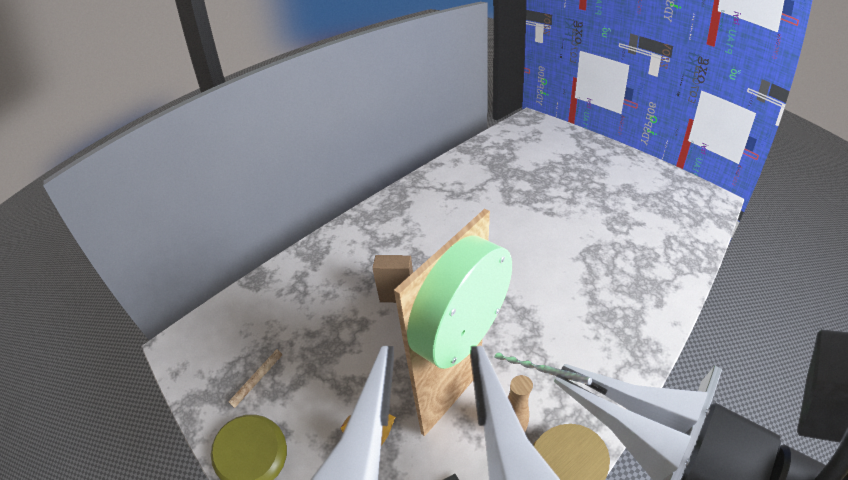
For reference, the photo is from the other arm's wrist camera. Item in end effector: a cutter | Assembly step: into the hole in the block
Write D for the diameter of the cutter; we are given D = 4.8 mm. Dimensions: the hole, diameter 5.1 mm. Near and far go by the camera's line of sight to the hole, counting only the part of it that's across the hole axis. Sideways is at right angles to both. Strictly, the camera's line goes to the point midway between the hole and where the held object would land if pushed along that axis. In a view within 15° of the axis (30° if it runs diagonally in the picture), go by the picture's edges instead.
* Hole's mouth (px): (462, 333)
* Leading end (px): (496, 355)
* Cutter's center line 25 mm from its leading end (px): (525, 363)
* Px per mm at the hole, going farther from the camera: 0.5
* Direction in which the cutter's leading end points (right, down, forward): [-0.66, -0.05, 0.75]
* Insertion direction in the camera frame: [-0.77, -0.39, 0.50]
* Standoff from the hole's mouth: 29.3 mm
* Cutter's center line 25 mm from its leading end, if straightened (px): (527, 373)
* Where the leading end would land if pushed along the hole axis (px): (461, 334)
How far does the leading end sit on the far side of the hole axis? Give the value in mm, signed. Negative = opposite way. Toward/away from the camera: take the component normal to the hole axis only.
-1.0
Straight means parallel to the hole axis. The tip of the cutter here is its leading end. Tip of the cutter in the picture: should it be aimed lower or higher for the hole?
higher
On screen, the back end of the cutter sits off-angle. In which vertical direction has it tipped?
Up
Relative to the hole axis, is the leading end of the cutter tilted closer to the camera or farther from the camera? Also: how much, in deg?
23° farther
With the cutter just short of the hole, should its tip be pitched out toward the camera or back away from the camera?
Out toward the camera
